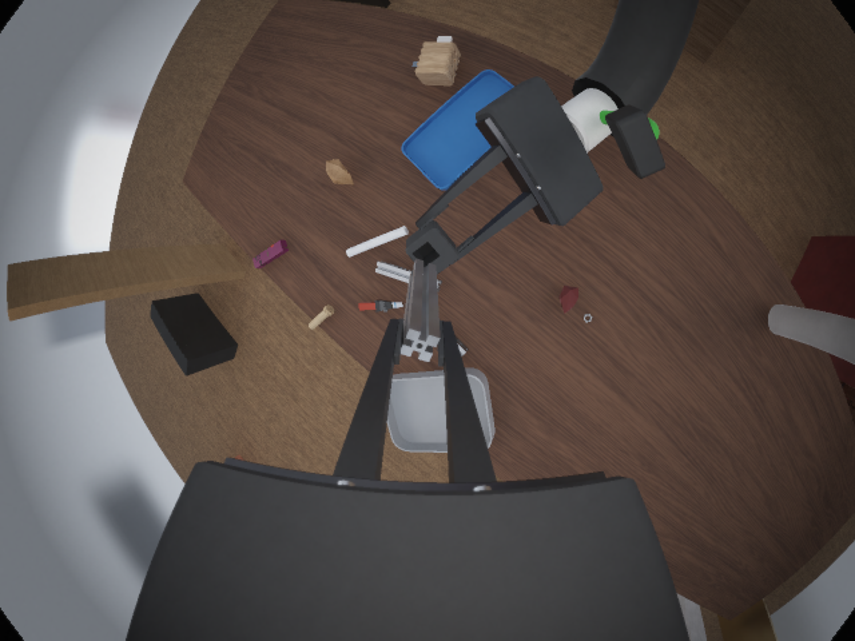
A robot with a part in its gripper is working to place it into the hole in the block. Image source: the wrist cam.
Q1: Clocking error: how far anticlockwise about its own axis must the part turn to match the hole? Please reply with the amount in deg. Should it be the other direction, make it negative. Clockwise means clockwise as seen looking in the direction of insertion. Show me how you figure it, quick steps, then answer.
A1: Across its leading end, its midline runs from (412, 267) to (432, 274)
Matched to the hole, that would run from (416, 263) to (429, 278)
So it's rolled about 31° anticlockwise
So: -31
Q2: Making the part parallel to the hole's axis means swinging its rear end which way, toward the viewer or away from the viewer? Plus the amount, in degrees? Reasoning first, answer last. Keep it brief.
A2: Leading end at (422, 270)
50 mm back along its center line: (421, 303)
If it were straight, that would be at (425, 308)
The difference has a component of 5.5 px toward the viewer
At about 1.45 px/mm, that's 5.5 / 1.45 = 3.8 mm
Its rear end leans asin(3.8 / 50) = 4° that way, so its leading end points away from the viewer
So: away, 4°
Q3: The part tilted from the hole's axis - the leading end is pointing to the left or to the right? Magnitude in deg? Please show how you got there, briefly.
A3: Leading end at (422, 270)
50 mm back along its center line: (421, 303)
If it were straight, that would be at (425, 308)
The difference has a component of 4.1 px to the left
At about 1.72 px/mm, that's 4.1 / 1.72 = 2.4 mm
Its rear end leans asin(2.4 / 50) = 3° that way, so its leading end points to the right
So: right, 3°
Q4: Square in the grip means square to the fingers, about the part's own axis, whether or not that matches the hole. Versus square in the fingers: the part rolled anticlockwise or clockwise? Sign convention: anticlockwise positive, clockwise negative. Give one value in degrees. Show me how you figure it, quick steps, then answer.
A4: Across its leading end, its midline runs from (412, 267) to (432, 274)
Square in the fingers, that would run from (412, 270) to (433, 271)
So it's rolled about 18° clockwise
So: -18
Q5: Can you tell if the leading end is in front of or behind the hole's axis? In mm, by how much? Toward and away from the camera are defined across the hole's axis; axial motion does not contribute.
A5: behind, 0.8 mm
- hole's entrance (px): (426, 254)
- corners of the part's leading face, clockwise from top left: (416, 258), (436, 265), (428, 283), (409, 276)
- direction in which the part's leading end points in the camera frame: [0.00, -0.52, 0.86]
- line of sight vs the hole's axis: 24°
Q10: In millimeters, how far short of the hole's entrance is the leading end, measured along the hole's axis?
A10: Can't tell exactly at this size: probably 7 to 33 mm. A closer look would settle it.
